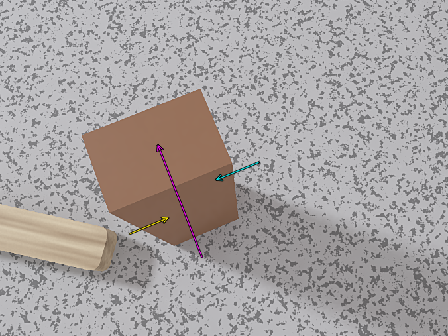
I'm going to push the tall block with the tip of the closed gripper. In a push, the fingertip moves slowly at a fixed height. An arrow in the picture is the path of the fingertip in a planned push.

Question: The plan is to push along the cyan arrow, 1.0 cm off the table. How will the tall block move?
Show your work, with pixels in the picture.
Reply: The push goes from (258, 162) to (216, 179).
In the picture, it goes mostly left.
The center of mass is at (183, 189). Projected to the push's height, it's at (195, 208).
The push's line passes above the center of mass.
Pushing left, above the center of mass, turns it counterclockwise.
Answer: It slides, and turns counterclockwise by about 15° (seen from above).
